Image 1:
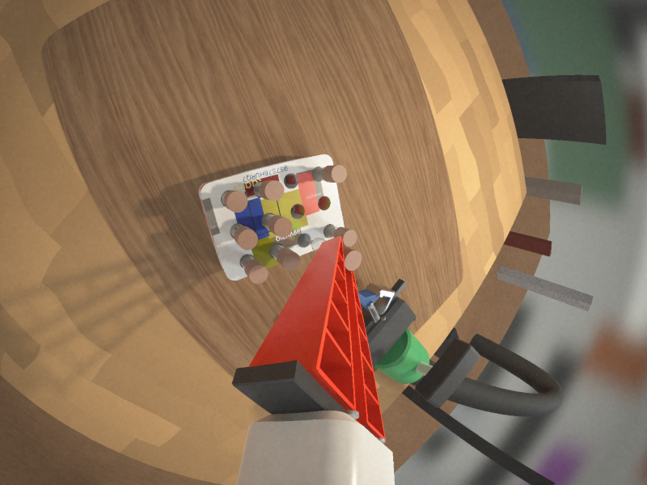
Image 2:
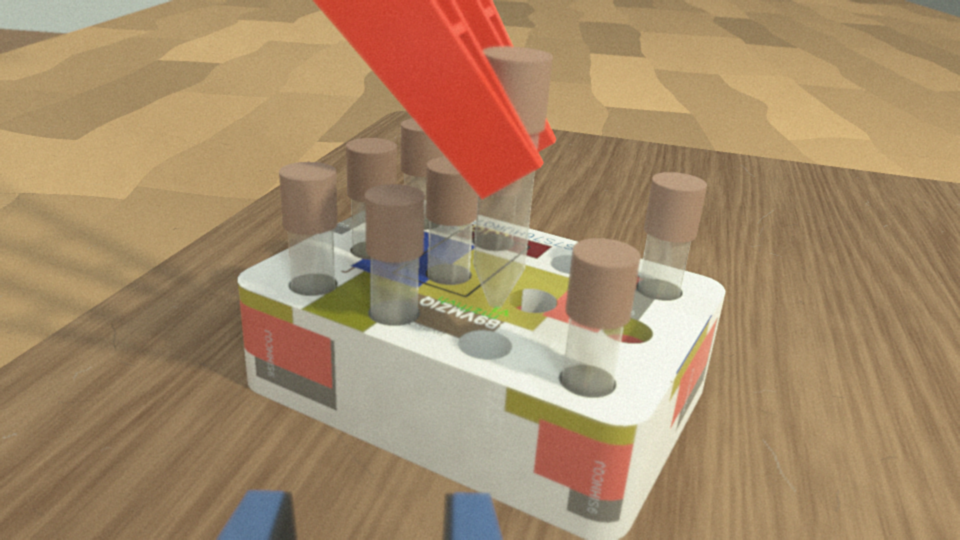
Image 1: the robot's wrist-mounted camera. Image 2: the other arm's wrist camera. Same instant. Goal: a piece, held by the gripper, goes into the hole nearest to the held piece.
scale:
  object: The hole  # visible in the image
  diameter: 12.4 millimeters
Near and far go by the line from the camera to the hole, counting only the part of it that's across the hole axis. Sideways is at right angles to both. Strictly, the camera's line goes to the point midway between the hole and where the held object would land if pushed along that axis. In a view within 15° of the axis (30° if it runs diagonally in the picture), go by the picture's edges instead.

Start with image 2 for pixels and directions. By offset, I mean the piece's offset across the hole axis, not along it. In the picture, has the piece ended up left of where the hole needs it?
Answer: No
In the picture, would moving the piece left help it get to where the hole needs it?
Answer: Yes
